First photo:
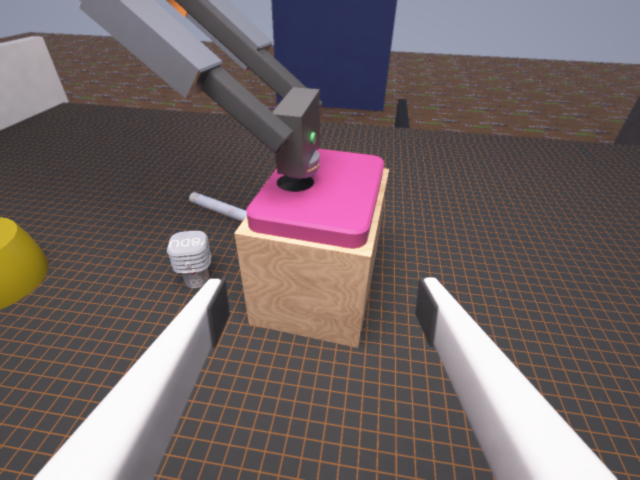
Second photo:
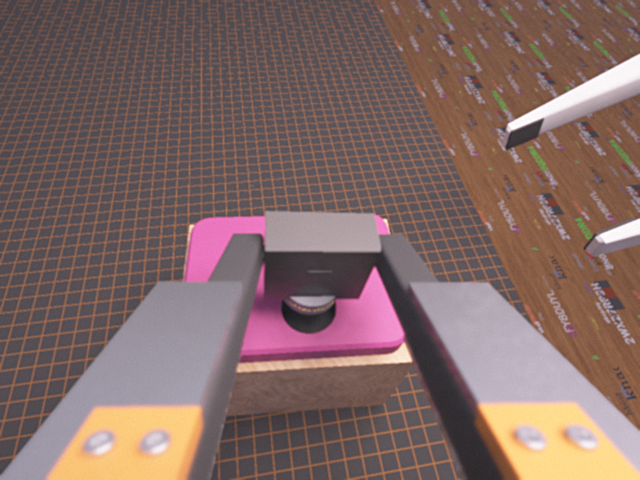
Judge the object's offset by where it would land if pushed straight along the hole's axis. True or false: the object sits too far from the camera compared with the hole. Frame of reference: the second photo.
True

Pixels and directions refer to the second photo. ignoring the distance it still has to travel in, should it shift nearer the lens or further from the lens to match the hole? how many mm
nearer the lens, 4 mm

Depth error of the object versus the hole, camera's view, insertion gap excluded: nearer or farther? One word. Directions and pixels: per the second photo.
farther

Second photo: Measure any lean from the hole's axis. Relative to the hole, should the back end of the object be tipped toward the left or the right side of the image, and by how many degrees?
Toward the left side, 4.6 degrees

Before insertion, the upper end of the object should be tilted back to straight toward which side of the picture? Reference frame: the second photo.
Left
